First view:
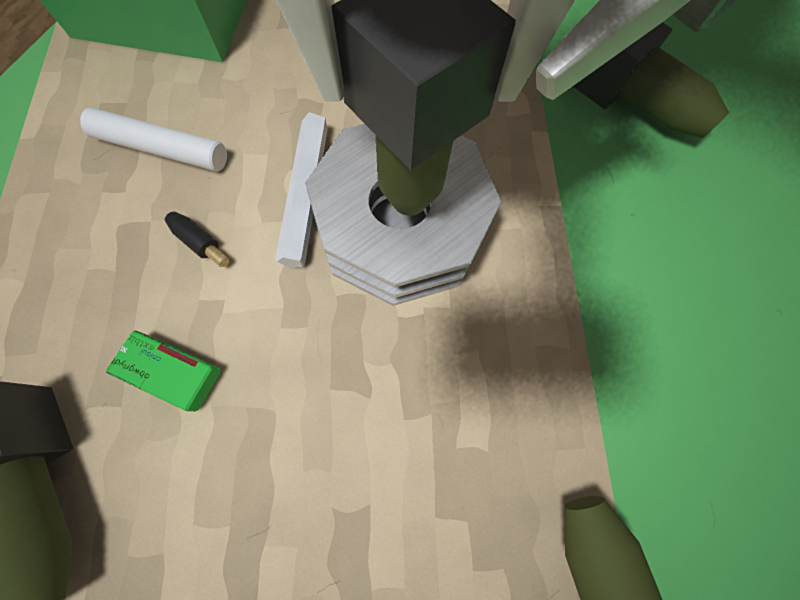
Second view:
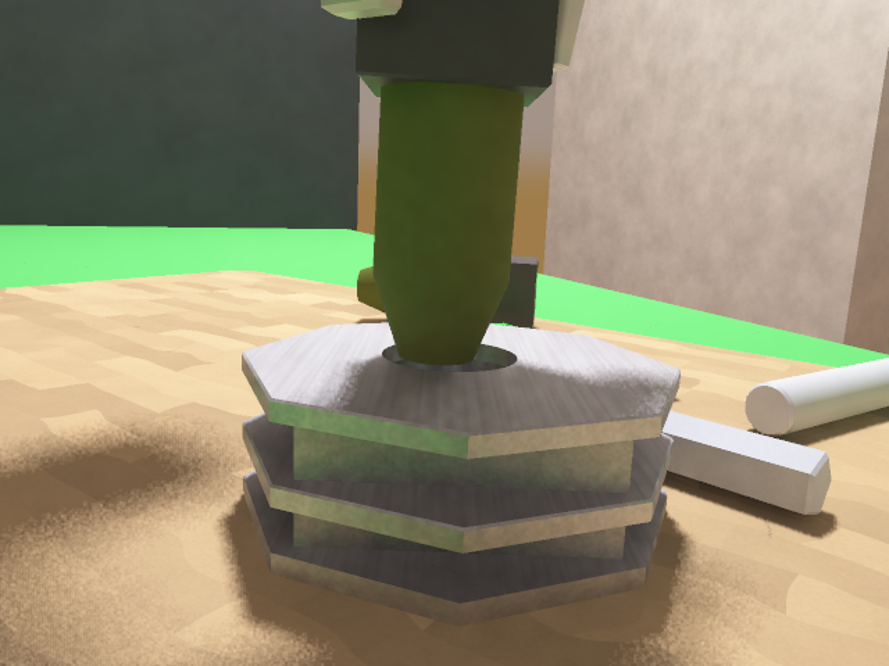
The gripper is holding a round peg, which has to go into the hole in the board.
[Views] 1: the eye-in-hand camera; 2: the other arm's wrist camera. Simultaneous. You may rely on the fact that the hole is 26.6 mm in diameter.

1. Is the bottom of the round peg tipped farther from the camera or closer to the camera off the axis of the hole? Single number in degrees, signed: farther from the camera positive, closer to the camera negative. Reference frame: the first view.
-1
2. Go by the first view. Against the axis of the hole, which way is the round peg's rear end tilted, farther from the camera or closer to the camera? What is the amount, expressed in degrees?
1° farther
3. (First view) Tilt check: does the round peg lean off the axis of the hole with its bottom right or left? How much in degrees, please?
1° right
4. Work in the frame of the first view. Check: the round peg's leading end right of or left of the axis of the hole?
right
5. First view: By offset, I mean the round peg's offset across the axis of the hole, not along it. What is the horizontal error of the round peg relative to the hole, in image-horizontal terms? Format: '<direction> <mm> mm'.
right 3.9 mm
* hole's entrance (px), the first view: [399, 200]
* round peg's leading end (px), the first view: [409, 200]
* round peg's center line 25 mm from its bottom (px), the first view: [412, 161]
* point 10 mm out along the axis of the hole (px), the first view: [400, 186]
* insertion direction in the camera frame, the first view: [-0.04, 0.30, 0.95]
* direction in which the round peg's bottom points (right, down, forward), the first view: [-0.02, 0.32, 0.95]
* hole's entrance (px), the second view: [449, 354]
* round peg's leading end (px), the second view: [436, 356]
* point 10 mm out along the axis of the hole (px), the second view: [451, 304]
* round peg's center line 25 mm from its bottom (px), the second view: [444, 225]
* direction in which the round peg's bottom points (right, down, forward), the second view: [-0.06, 0.98, 0.20]
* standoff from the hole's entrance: 0.3 mm
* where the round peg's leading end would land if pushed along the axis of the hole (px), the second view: [435, 357]
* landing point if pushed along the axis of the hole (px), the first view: [409, 201]
